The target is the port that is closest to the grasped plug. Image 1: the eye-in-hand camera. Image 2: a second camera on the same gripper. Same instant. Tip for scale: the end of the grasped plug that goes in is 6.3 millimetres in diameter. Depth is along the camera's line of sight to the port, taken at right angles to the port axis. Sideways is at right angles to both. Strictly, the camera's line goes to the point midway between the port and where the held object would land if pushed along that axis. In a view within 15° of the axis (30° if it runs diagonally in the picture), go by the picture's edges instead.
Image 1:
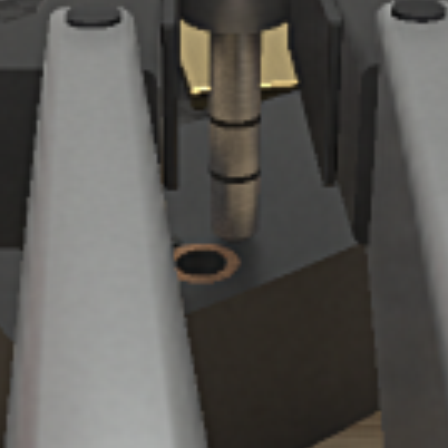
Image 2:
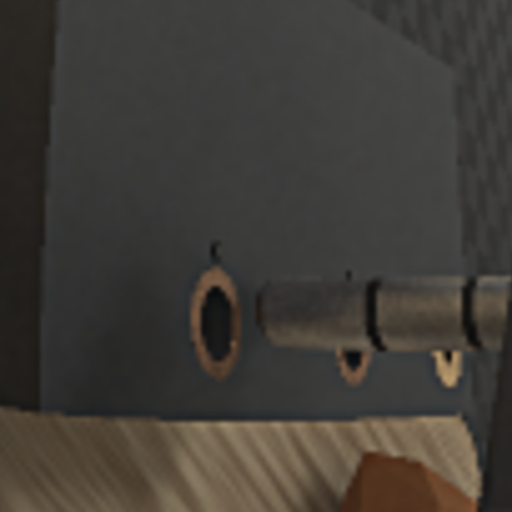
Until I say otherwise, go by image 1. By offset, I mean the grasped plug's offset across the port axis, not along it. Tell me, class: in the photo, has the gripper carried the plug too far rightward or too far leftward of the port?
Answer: It has carried it too far rightward.
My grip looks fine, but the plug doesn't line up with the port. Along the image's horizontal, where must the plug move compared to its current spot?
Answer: To the left of it.
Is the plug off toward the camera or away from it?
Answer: away
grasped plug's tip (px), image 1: (234, 233)
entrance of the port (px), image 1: (201, 262)
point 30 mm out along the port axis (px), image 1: (199, 41)
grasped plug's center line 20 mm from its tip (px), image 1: (235, 92)
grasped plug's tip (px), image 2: (265, 311)
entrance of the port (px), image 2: (217, 323)
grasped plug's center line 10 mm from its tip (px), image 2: (389, 314)
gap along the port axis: 1 mm
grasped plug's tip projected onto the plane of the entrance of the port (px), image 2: (248, 310)
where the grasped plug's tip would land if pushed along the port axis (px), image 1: (234, 242)
